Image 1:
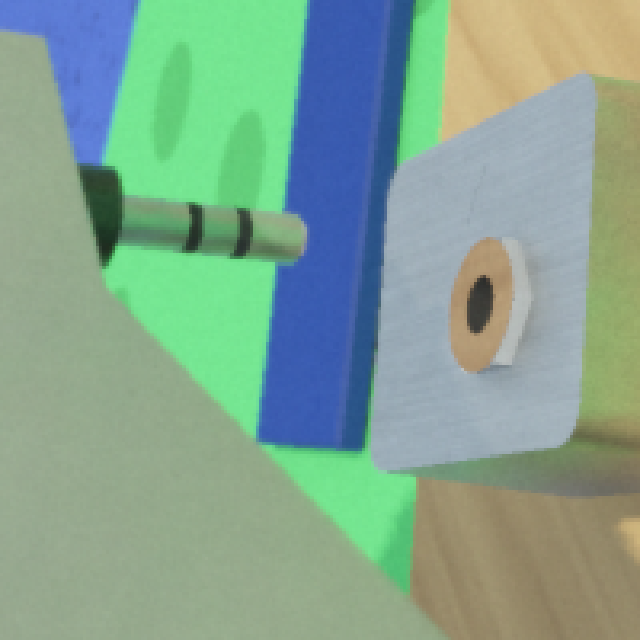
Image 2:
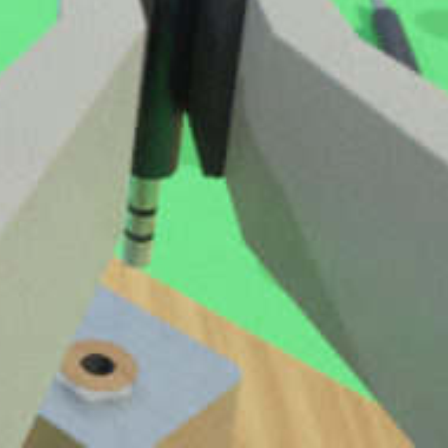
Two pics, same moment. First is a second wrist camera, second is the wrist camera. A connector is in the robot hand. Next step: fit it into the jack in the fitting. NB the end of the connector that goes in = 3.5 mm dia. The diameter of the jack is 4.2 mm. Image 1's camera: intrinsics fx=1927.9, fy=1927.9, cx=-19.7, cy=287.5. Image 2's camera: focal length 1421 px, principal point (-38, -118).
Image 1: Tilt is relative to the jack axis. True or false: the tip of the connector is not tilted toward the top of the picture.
False
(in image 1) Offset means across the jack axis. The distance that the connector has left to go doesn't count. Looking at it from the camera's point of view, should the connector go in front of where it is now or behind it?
behind
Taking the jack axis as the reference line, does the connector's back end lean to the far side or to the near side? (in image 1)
Near side
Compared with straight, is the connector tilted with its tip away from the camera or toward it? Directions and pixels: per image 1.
It's tilted with its tip away from the camera.
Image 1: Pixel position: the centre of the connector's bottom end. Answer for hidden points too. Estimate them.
(299, 240)
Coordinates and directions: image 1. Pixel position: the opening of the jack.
(480, 304)
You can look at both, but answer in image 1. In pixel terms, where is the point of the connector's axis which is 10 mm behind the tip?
(162, 224)
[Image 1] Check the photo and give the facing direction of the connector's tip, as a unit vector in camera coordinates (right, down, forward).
[0.97, 0.10, 0.24]
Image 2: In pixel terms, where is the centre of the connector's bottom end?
(135, 262)
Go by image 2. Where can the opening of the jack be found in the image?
(97, 364)
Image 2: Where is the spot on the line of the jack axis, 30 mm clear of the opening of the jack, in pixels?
(121, 146)
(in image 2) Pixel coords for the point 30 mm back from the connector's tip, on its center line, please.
(162, 39)
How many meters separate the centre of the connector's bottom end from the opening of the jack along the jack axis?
0.0148 m
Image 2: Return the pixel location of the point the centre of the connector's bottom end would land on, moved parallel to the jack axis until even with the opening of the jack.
(123, 367)
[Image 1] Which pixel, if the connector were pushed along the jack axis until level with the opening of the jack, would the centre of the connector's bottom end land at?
(497, 271)
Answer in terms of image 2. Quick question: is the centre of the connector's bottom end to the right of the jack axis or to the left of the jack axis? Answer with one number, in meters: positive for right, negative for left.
+0.0031
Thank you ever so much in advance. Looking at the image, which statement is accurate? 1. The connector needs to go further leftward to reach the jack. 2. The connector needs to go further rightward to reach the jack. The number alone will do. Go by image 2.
1
